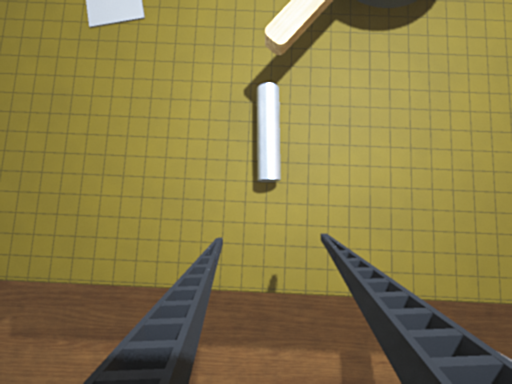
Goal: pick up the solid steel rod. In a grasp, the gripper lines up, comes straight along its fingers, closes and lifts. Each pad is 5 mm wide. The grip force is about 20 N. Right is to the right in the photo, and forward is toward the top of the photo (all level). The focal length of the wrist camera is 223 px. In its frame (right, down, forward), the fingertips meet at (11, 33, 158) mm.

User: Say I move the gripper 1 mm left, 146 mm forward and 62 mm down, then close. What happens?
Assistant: It slips out of the fingers as they lift.

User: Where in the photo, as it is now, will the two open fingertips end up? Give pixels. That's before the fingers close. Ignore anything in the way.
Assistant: (233, 91) and (299, 88)

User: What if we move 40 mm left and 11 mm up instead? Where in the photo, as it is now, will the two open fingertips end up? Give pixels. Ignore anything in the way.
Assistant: (160, 242) and (264, 238)

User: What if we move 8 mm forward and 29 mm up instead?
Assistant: (215, 232) and (334, 227)

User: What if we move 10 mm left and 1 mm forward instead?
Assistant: (208, 238) and (306, 234)

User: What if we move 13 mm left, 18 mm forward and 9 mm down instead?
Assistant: (207, 215) and (298, 211)

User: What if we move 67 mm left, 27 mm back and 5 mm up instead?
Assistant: (121, 282) and (224, 278)

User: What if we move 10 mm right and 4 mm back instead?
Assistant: (237, 247) and (335, 243)

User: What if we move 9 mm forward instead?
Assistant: (223, 228) and (320, 224)

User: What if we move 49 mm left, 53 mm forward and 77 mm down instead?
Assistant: (188, 181) and (252, 179)
